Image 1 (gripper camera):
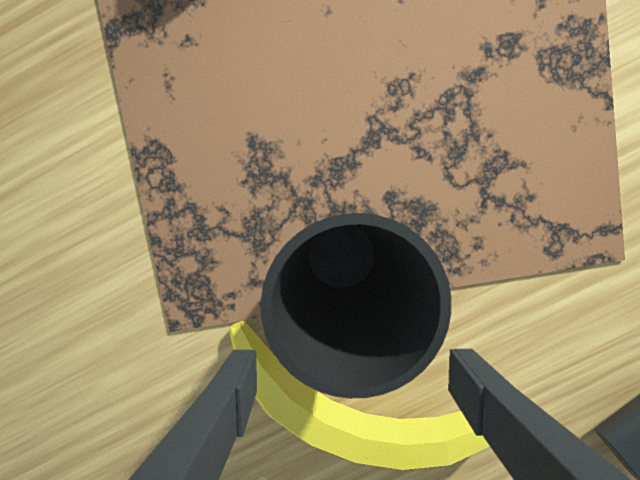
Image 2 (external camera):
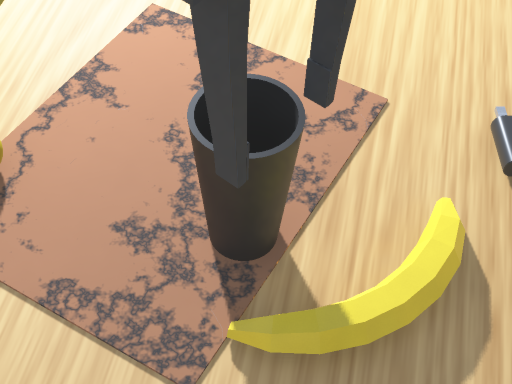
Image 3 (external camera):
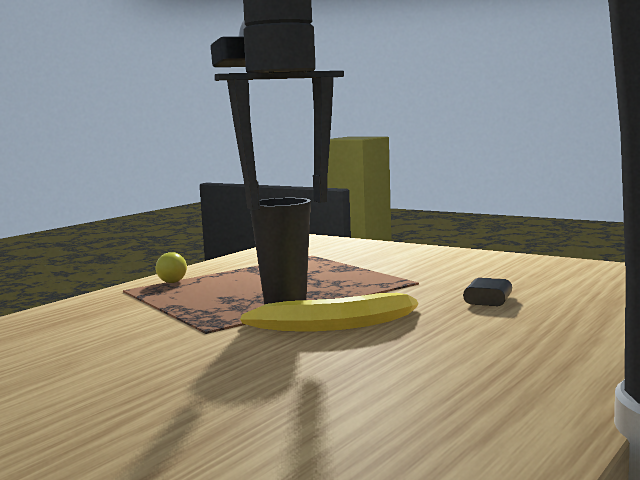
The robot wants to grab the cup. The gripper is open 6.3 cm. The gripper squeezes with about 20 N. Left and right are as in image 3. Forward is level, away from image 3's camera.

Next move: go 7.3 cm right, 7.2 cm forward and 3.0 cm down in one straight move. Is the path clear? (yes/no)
no
